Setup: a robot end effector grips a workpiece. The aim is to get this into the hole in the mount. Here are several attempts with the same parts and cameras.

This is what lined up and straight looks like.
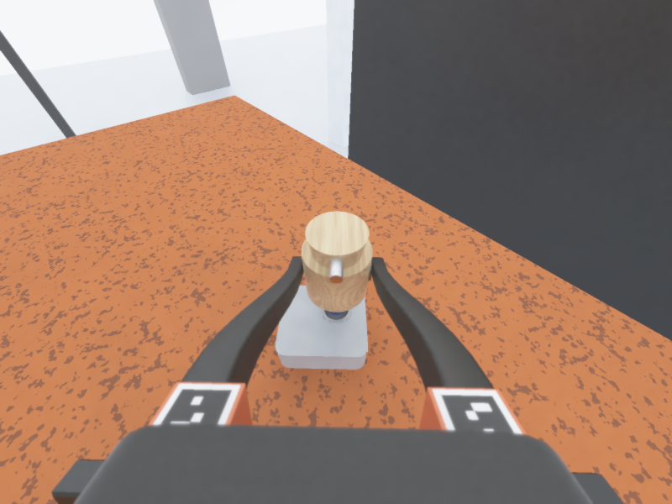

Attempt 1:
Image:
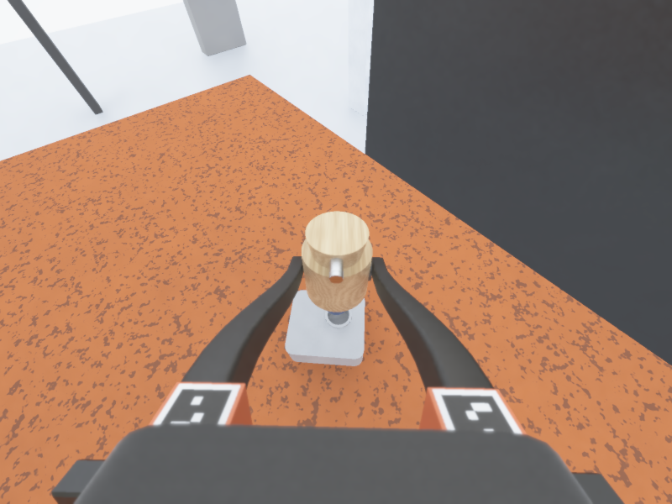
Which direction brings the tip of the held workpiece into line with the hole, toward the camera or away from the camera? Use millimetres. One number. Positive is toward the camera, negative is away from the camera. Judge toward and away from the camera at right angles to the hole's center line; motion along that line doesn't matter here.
-6
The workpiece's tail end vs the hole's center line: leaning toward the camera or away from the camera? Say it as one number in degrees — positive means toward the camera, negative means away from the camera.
-7

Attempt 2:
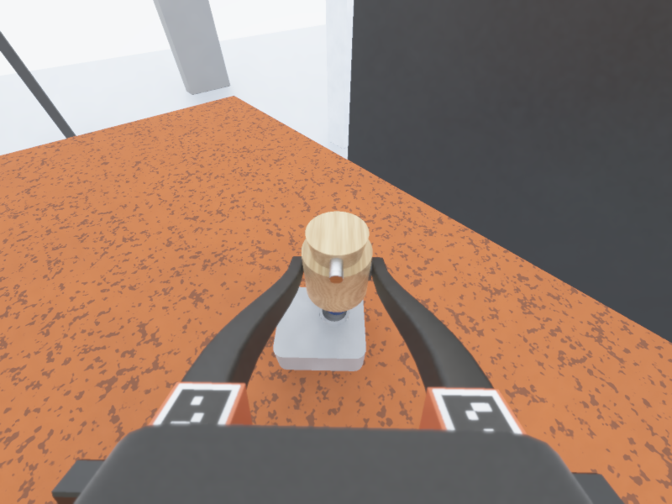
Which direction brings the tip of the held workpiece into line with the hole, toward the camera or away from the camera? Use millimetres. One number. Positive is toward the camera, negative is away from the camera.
1
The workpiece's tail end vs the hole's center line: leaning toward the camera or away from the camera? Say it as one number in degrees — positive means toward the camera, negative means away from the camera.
0

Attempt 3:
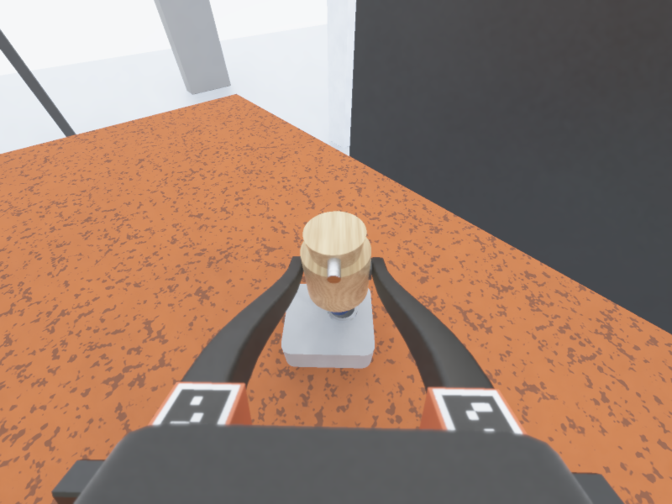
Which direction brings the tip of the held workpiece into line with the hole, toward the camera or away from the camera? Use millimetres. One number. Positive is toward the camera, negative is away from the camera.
0
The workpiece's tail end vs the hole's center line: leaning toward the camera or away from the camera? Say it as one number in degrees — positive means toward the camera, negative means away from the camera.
0

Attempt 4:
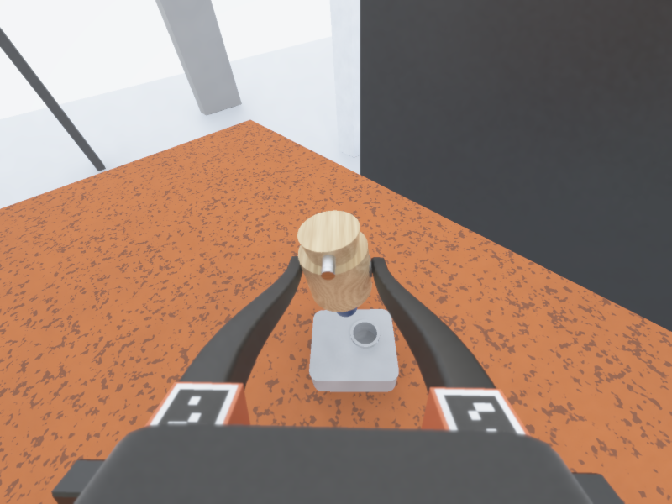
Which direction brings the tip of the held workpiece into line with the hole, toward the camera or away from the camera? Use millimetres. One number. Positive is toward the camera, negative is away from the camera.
7
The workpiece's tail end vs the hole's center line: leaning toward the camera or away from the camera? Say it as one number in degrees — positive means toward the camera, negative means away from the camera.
-1

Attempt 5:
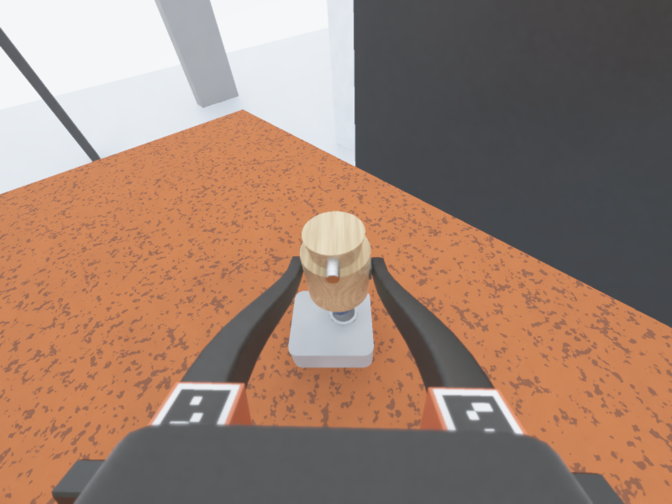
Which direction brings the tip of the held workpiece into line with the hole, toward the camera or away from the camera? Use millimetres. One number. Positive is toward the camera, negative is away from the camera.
-6
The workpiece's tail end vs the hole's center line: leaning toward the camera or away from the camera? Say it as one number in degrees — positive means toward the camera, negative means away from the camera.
0

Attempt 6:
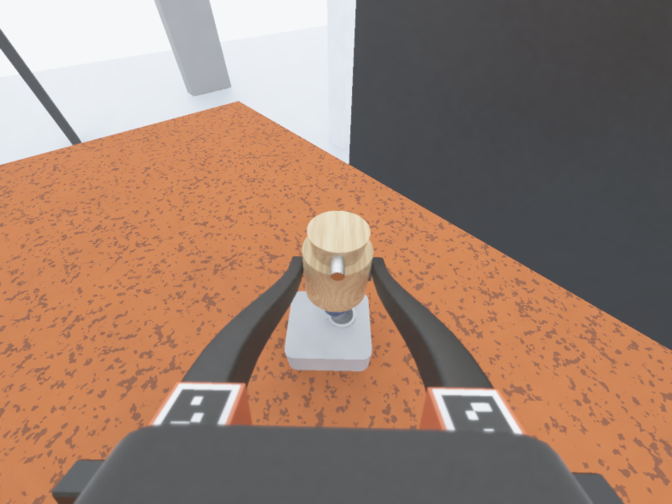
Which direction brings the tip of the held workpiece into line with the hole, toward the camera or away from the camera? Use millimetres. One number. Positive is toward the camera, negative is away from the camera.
-4
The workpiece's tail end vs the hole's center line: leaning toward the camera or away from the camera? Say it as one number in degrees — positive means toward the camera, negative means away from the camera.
-2

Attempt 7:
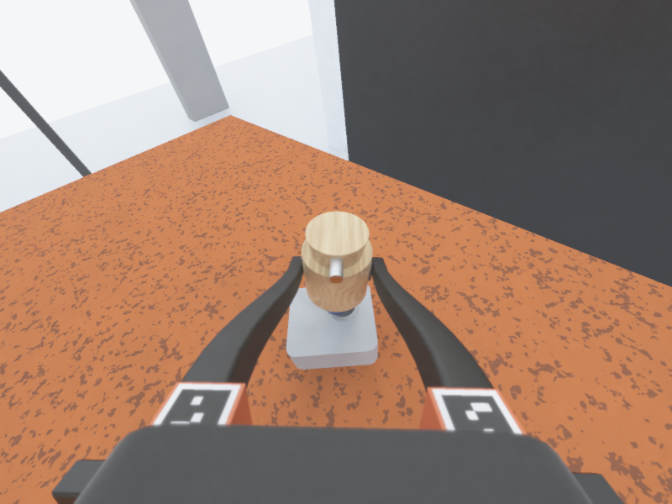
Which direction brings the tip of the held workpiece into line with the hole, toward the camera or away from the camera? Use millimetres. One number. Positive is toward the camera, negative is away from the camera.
-1
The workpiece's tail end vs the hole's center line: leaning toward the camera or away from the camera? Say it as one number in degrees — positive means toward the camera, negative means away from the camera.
2
